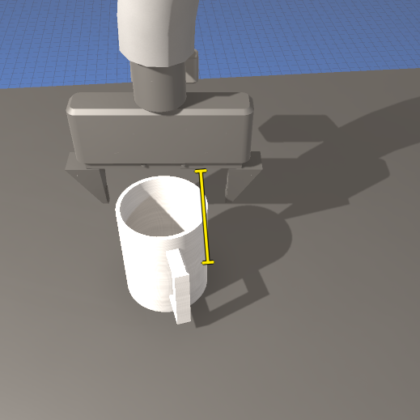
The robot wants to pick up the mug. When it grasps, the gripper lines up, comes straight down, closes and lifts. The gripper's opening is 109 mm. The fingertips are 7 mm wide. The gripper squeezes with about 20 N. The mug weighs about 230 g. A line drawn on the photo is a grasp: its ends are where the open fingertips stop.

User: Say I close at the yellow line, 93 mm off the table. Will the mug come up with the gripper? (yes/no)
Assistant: no
